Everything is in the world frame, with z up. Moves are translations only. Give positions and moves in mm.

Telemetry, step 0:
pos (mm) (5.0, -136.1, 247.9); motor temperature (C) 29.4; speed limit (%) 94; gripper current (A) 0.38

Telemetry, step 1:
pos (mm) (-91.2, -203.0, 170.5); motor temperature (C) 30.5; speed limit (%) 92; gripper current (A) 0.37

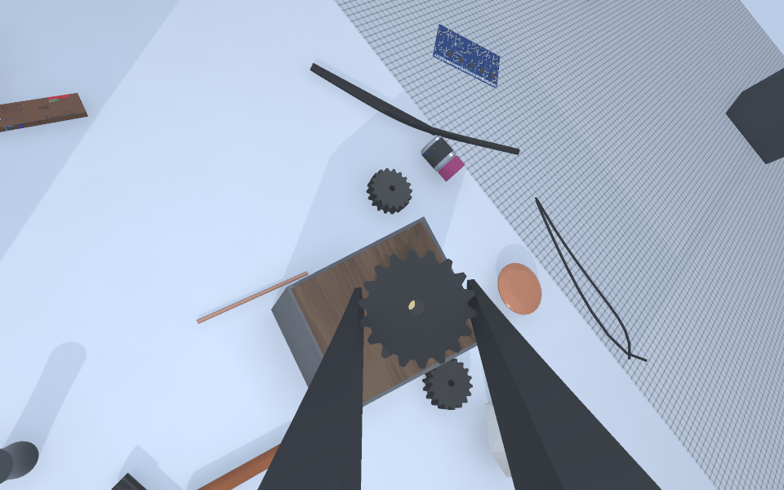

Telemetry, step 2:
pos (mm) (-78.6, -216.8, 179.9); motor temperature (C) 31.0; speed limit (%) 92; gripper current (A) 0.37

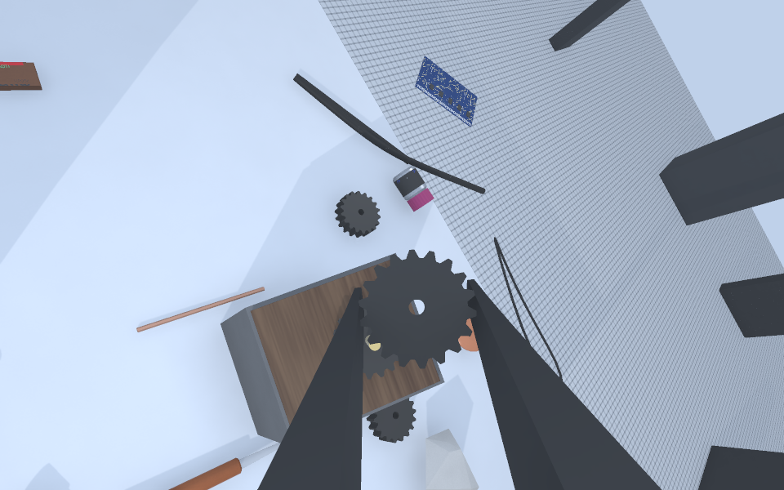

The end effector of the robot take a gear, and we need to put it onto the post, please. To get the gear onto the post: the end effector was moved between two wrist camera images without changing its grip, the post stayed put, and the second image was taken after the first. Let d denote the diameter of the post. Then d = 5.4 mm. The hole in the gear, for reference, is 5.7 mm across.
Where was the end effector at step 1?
(-91.2, -203.0, 170.5)
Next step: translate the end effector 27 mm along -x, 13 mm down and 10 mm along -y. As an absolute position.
(-105.6, -226.8, 166.9)
